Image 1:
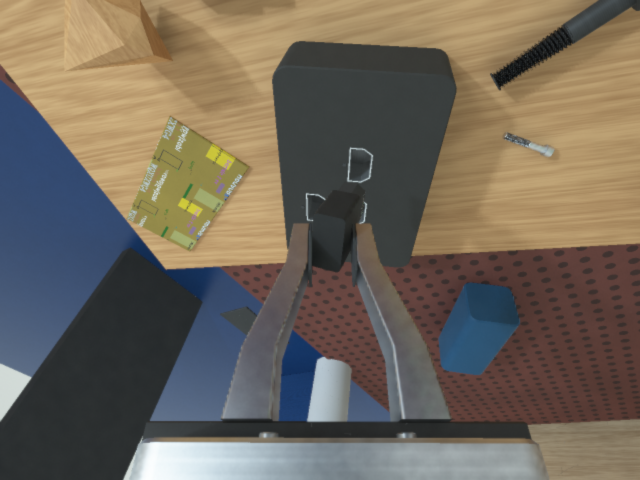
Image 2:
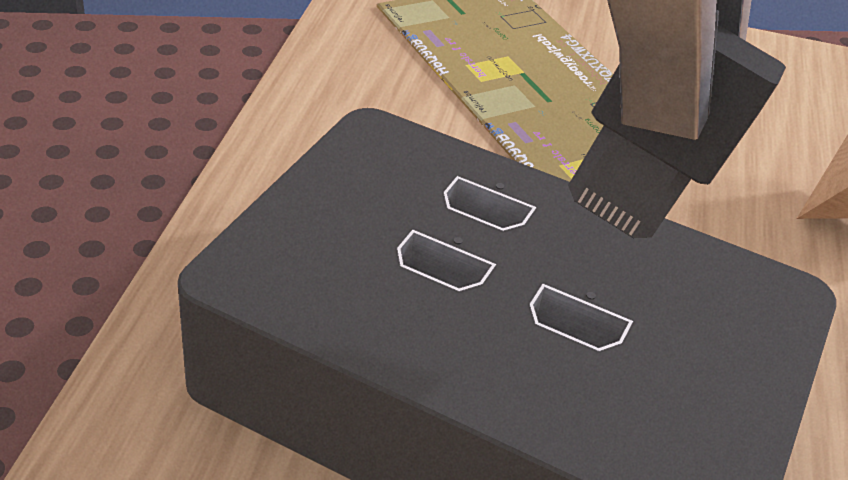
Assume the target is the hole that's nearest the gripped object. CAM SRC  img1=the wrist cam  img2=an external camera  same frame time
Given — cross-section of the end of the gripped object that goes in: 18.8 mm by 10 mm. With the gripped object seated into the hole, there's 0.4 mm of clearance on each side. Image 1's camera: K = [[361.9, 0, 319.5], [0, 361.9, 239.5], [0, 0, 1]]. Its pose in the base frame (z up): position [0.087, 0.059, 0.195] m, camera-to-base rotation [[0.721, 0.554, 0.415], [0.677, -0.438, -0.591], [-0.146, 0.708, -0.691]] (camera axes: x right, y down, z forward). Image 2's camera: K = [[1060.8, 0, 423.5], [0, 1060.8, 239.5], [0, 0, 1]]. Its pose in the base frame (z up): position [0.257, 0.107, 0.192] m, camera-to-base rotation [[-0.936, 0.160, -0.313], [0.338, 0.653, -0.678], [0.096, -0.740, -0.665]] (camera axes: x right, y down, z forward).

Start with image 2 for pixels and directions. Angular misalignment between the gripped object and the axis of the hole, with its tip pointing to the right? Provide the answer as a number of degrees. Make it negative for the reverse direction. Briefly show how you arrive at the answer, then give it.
Tip at x=610, y=210
30 mm back along its center line: x=691, y=83
If it were straight, that would be at x=646, y=79
The difference has a component of 44.6 px to the right
At about 5.8 px/mm, that's 44.6 / 5.8 = 7.7 mm
Its back end leans asin(7.7 / 30) = 15° that way, so its tip points to the left
=> -15

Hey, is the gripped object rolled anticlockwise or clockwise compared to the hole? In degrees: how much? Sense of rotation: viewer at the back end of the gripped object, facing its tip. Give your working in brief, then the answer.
Across its tip, its midline runs from x=568, y=184 to x=652, y=236
Matched to the hole, that would run from x=568, y=184 to x=652, y=236
So it's rolled about 0°
=> 0 degrees

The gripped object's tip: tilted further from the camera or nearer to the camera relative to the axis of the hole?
nearer

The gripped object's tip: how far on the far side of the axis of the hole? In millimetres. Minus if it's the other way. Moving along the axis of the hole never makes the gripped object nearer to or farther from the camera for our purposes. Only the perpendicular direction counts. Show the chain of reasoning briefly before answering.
Image 2: tip at x=610, y=210, hole at x=577, y=319
Image 1: tip at x=353, y=201, hole at x=360, y=166
Let g be the gap along the axis, d the offset away from image 2's camera, and s the offset to the right in image 2
s ≈ 0.4 mm
In image 2 it looks 22.0 mm out along the axis: 0.72 g + 0.7 d = 22.0
In image 1 it looks -1.0 mm across the axis (right is positive): -0.98 d - 0.19 s = -1.0
Solving: g = 29.6 mm, d = 0.9 mm
=> 0.9
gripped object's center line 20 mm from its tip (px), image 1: x=341, y=220
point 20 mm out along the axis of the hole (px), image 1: x=357, y=189
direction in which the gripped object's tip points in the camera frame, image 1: [0.33, -0.50, 0.80]
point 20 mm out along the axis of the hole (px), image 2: x=596, y=249
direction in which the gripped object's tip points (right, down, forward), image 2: [-0.38, 0.73, 0.57]
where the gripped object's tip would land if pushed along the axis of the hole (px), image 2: x=580, y=317
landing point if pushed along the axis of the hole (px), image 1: x=358, y=165

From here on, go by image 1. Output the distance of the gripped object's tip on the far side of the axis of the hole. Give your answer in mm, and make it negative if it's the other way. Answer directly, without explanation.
-0.2
